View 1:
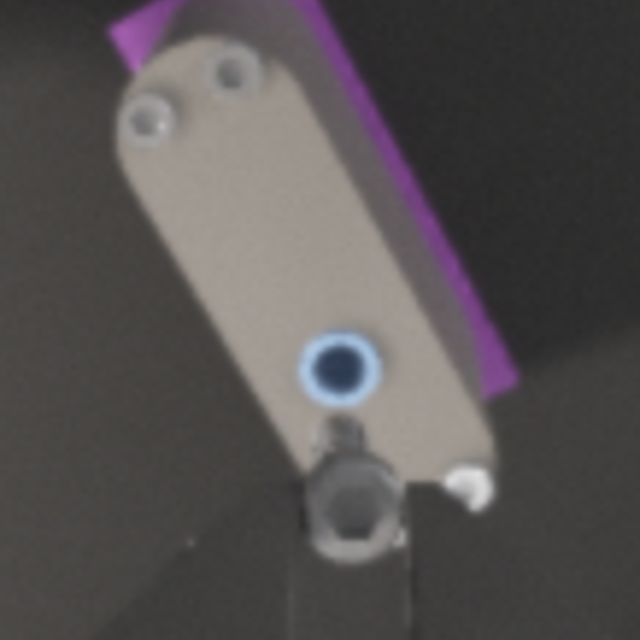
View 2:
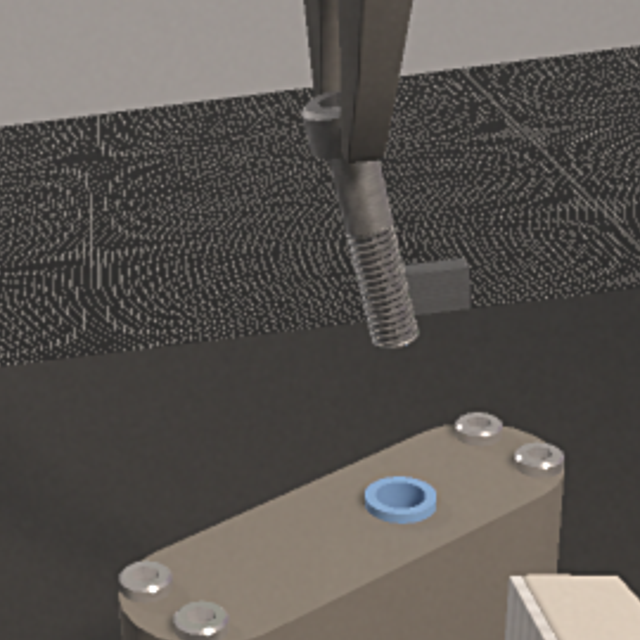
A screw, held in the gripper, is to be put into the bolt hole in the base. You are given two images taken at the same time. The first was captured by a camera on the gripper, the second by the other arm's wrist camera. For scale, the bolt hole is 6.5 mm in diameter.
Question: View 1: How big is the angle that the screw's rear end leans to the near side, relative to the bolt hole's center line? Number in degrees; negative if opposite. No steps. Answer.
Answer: +12
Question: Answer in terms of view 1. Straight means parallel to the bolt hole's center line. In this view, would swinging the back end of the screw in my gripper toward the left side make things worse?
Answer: No
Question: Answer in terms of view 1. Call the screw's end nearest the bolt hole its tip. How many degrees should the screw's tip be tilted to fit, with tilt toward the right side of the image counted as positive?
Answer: 3°
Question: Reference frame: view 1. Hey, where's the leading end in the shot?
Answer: (338, 440)
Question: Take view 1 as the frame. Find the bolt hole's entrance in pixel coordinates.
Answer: (339, 370)
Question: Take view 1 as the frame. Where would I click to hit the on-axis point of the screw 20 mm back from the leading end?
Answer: (348, 483)
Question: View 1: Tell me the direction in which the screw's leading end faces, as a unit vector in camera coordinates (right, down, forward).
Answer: [0.05, -0.21, 0.98]
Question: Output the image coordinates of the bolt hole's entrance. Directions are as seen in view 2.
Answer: (400, 495)
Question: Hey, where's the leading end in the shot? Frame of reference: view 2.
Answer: (395, 338)
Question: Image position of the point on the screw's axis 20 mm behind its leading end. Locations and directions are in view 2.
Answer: (361, 191)
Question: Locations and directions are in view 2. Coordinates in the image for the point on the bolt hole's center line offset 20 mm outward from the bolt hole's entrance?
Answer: (403, 358)
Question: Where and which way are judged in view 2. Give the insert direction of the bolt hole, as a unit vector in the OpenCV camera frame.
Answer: [0.05, 0.88, 0.46]
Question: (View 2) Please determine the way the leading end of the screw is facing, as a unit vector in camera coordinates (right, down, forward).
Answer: [0.27, 0.86, 0.42]
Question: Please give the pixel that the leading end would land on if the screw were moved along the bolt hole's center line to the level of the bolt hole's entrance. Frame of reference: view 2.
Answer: (392, 495)
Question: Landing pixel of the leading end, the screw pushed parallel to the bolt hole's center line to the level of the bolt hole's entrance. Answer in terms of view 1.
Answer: (340, 361)
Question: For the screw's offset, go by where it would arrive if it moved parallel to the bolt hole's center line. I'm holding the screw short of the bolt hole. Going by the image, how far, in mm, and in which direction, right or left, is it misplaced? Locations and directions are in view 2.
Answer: 1 mm, left
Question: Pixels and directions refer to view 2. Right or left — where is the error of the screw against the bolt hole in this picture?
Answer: Left
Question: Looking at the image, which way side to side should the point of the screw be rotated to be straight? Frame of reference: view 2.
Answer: Left
